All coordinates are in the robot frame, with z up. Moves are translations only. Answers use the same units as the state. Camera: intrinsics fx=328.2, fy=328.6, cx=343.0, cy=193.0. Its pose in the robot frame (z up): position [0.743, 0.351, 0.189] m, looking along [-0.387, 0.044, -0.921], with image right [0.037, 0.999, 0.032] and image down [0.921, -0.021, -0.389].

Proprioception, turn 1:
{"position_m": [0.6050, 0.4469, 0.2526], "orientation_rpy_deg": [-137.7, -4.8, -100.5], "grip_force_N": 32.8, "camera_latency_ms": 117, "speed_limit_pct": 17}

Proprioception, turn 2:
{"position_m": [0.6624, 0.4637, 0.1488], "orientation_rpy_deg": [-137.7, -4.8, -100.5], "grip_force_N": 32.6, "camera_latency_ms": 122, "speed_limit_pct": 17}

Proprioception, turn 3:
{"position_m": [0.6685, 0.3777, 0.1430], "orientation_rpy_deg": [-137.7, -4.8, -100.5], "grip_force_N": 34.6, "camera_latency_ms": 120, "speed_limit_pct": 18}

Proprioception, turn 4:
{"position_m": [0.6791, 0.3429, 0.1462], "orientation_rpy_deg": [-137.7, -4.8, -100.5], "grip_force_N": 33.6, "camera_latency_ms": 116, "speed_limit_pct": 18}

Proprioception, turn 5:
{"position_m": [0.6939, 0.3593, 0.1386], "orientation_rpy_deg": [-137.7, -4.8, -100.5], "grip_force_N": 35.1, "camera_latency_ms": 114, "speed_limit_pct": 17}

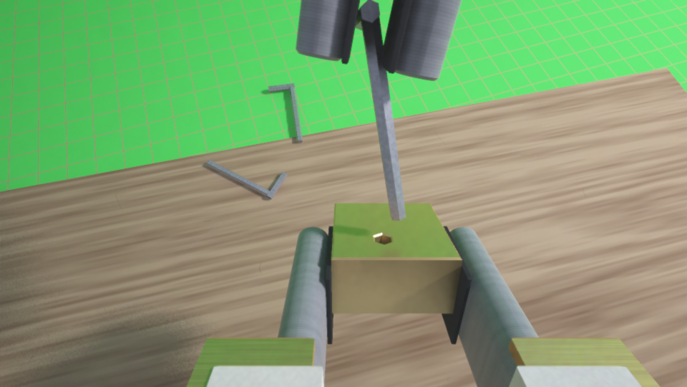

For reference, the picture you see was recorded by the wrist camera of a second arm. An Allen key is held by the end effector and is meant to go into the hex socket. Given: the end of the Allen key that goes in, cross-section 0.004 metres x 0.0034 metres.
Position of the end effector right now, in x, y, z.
[0.6939, 0.3593, 0.1386]
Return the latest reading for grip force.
35.1 N
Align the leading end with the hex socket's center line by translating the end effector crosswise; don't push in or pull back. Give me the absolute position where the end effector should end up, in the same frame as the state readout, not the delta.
[0.6943, 0.3558, 0.1390]
